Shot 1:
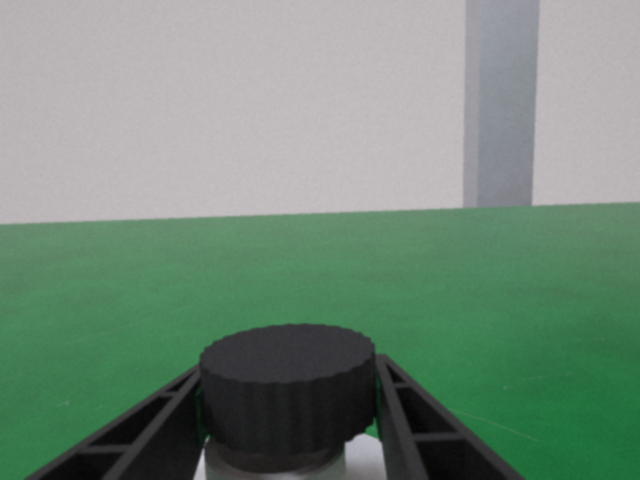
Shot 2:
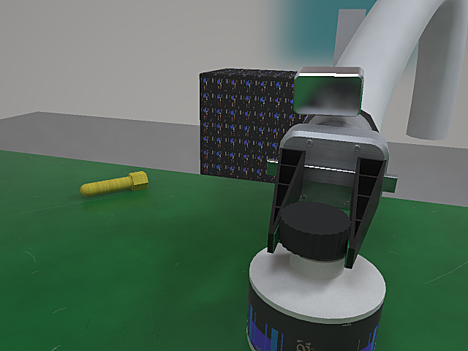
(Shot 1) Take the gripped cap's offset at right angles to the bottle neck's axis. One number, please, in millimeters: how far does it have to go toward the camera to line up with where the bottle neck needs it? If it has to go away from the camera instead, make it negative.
+2 mm
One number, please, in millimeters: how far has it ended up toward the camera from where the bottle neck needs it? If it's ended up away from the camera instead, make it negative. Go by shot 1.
-2 mm
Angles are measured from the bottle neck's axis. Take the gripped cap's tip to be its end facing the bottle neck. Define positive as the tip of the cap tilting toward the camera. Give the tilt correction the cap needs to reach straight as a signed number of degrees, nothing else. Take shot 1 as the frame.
-3
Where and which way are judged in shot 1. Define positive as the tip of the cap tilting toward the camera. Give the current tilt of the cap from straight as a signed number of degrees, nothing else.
3
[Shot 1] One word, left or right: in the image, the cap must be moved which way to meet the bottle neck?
left
